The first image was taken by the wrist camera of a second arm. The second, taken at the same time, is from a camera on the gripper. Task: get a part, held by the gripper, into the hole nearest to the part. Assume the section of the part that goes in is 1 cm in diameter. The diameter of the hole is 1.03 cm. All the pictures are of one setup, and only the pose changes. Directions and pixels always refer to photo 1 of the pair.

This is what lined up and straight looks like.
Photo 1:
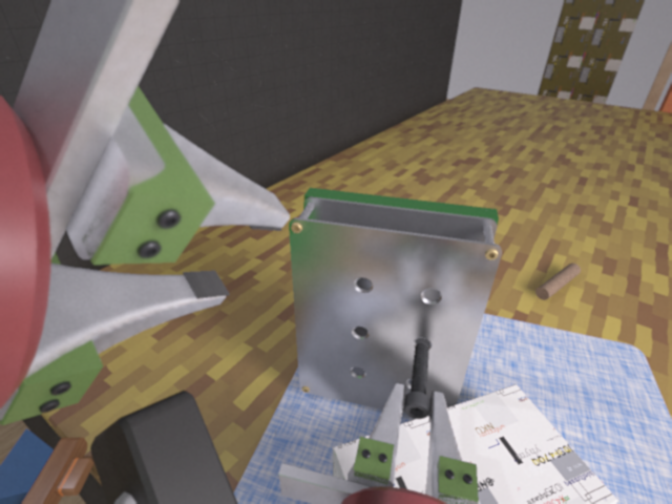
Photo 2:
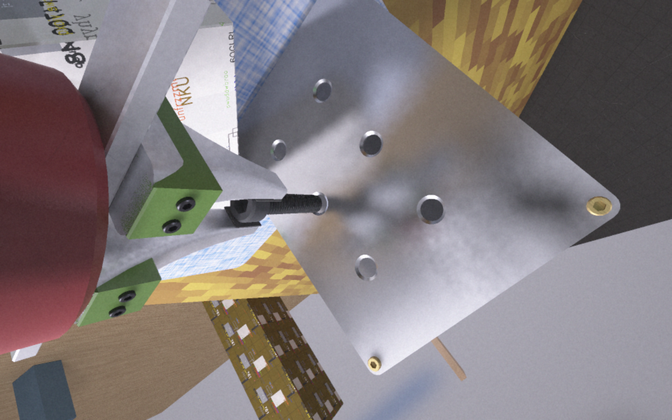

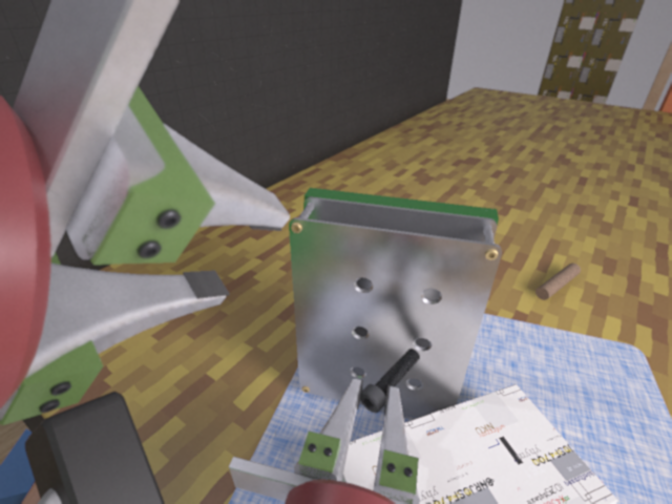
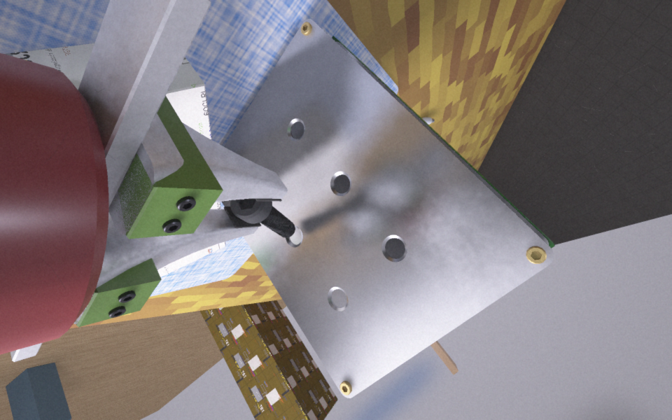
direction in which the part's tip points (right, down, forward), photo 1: [0.67, -0.43, 0.61]

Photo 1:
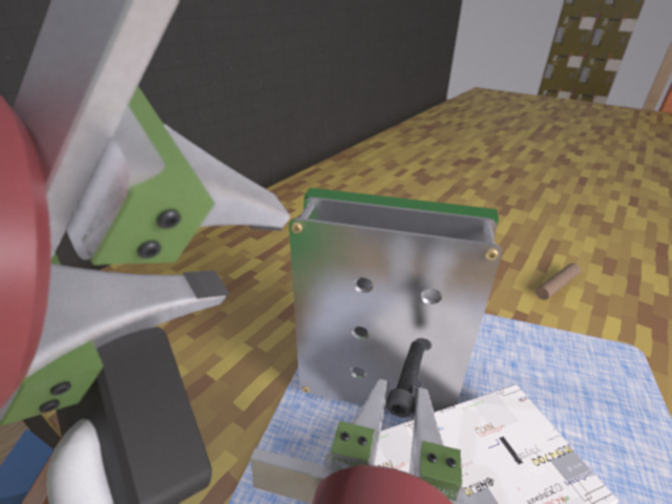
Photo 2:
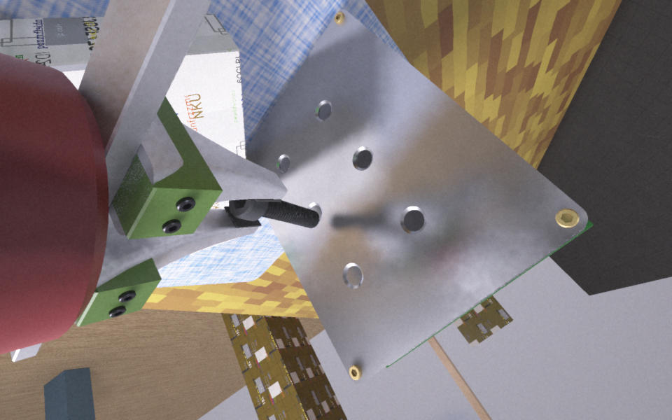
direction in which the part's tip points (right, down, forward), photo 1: [0.38, -0.52, 0.76]

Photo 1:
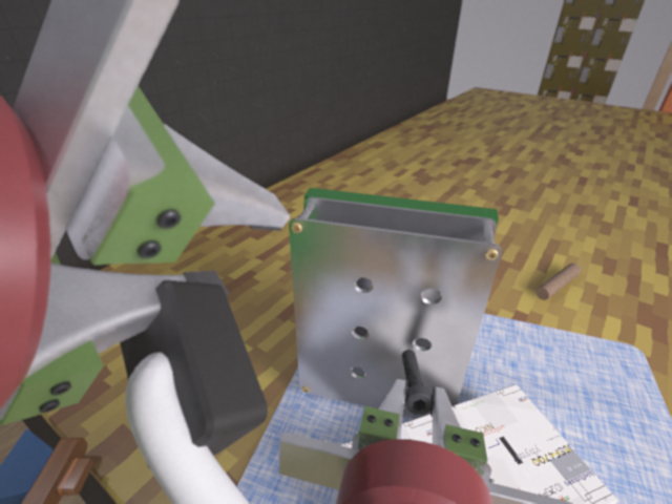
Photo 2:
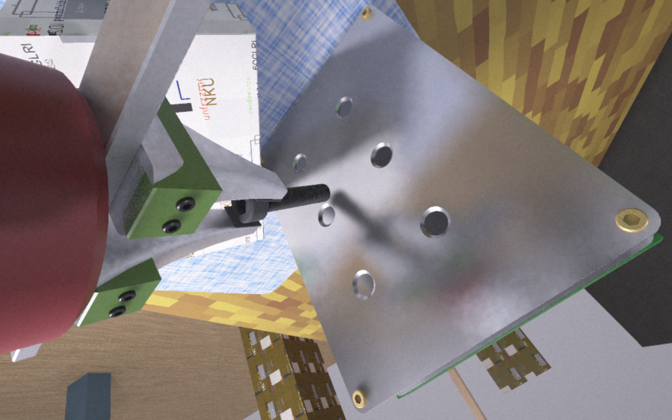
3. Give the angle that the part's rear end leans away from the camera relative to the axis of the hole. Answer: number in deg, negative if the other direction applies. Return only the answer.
-15
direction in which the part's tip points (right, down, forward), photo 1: [0.05, -0.32, 0.95]

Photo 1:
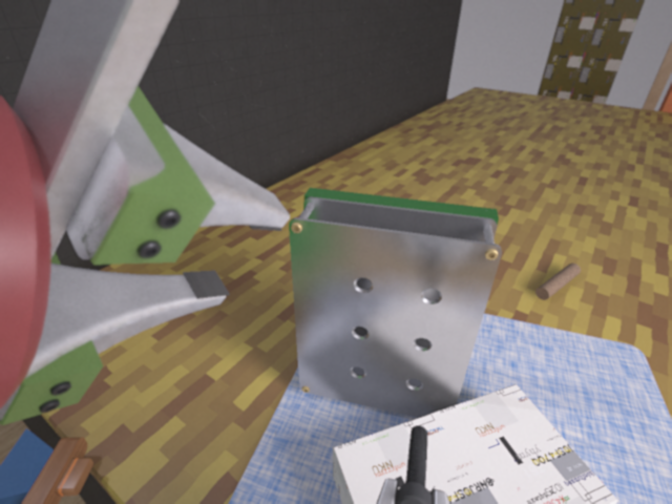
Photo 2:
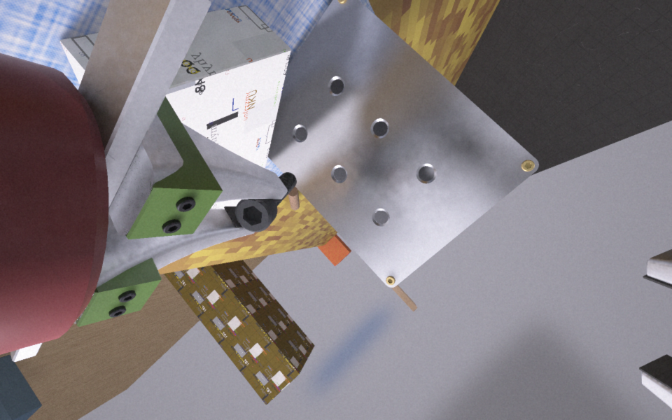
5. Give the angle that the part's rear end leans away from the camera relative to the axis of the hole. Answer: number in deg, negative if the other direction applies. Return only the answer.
-18
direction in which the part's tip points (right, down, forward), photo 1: [0.25, -0.26, 0.93]

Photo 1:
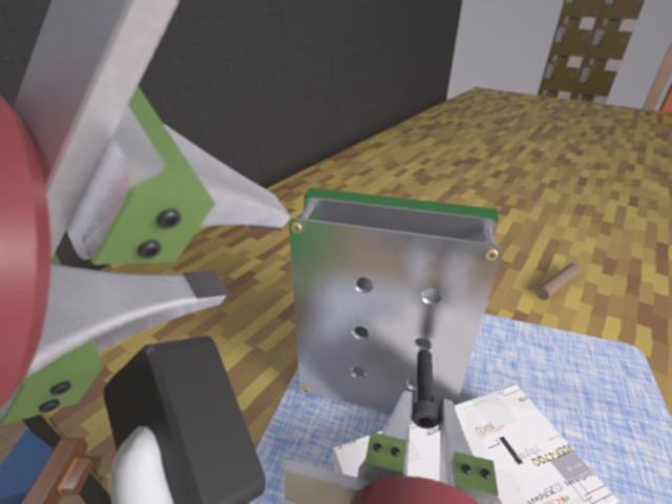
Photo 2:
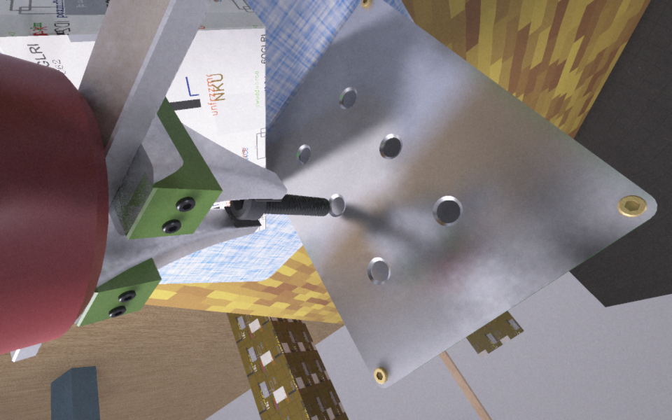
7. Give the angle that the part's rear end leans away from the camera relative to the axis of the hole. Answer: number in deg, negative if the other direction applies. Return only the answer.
-1
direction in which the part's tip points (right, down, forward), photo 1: [0.17, -0.53, 0.83]
